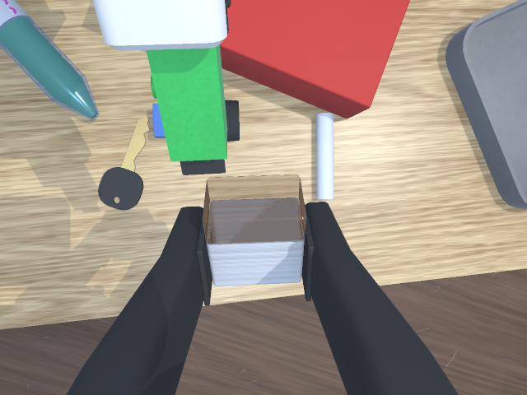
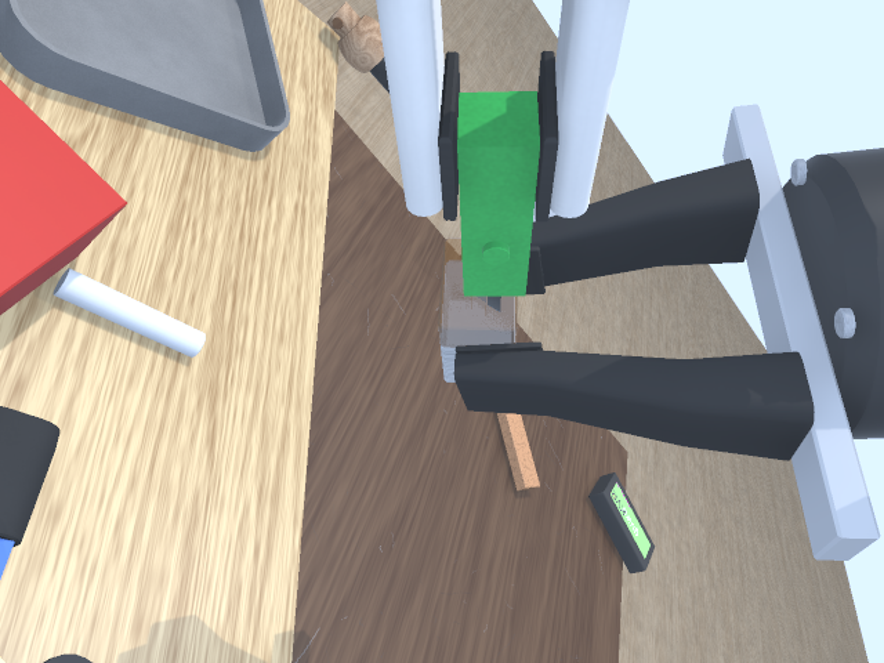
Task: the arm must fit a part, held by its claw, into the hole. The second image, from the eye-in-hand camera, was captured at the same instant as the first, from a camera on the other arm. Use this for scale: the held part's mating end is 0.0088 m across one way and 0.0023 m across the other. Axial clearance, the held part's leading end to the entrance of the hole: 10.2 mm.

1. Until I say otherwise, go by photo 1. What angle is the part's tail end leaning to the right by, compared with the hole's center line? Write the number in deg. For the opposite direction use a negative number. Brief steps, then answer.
Leading end at x=204, y=170
20 mm back along its center line: x=190, y=80
If it were straight, that would be at x=190, y=80
The difference has a component of 0.0 px to the left
At about 5.85 px/mm, that's 0.0 / 5.85 = 0.0 mm
Its tail end leans asin(0.0 / 20) = 0° that way
Answer: 0
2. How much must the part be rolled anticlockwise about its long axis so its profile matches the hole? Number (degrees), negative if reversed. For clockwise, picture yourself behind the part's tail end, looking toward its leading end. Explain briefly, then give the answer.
Across its leading end, its midline runs from x=183, y=172 to x=225, y=169
Matched to the hole, that would run from x=183, y=171 to x=225, y=170
So it's rolled about 1° anticlockwise
Answer: -1
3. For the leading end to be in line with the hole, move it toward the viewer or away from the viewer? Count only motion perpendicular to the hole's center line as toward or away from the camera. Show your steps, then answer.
Photo 1: leading end at x=204, y=170, hole at x=253, y=195
Photo 2: leading end at x=493, y=293, hole at x=478, y=281
Let g be the gap along the axis, d the offset away from photo 1's camera, and s the offset to the right in photo 1
s ≈ -10.1 mm
In photo 1 it looks 5.6 mm out along the axis: 0.74 g + 0.67 d + 0.05 s = 5.6
In photo 2 it looks 2.7 mm across the axis (right is positive): -1.0 d - 0.05 s = 2.7
Solving: g = 10.2 mm, d = -2.2 mm
Answer: away
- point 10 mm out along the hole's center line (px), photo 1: x=252, y=161
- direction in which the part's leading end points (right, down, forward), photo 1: [0.02, 0.74, 0.67]
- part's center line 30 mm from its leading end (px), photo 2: x=496, y=173
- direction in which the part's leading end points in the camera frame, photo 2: [0.05, 0.52, 0.85]
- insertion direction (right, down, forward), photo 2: [0.05, 0.52, 0.85]
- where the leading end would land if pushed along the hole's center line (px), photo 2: x=493, y=322
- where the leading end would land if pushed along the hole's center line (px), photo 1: x=209, y=206
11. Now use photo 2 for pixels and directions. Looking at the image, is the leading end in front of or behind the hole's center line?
in front
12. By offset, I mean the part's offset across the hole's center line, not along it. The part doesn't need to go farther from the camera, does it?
Yes, it does.
